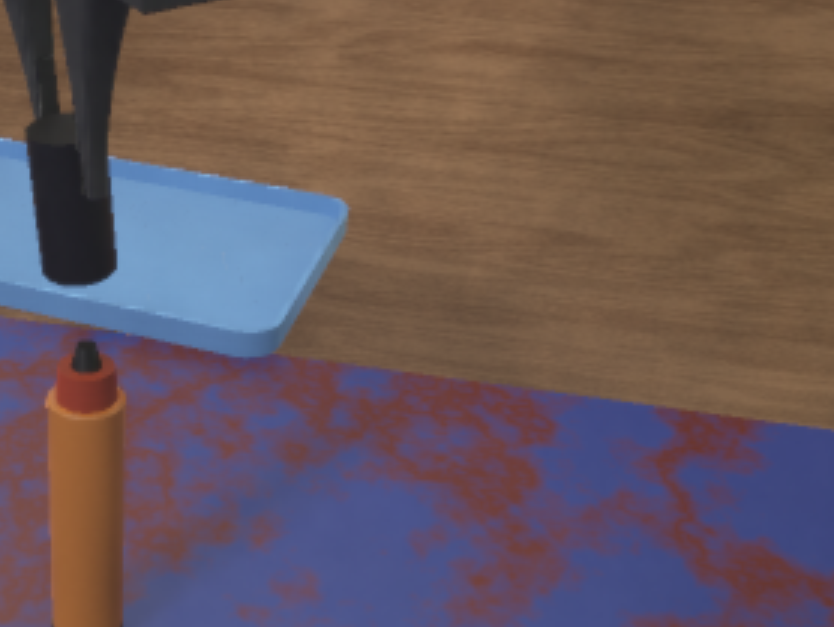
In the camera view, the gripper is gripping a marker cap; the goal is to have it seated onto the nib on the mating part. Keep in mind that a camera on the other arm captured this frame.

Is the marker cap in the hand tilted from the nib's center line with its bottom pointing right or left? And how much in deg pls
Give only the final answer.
right, 5°

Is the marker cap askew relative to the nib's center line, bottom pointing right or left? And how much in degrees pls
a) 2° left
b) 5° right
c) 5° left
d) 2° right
b

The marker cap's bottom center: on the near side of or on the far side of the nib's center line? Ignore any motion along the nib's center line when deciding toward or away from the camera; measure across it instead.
far side

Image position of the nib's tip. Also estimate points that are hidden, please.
[86, 344]

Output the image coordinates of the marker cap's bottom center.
[79, 268]

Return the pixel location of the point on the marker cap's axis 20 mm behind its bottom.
[71, 192]

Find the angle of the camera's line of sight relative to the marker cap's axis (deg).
60°

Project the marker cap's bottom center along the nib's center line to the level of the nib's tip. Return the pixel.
[80, 311]

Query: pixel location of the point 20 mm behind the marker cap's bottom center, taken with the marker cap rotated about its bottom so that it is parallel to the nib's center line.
[79, 190]
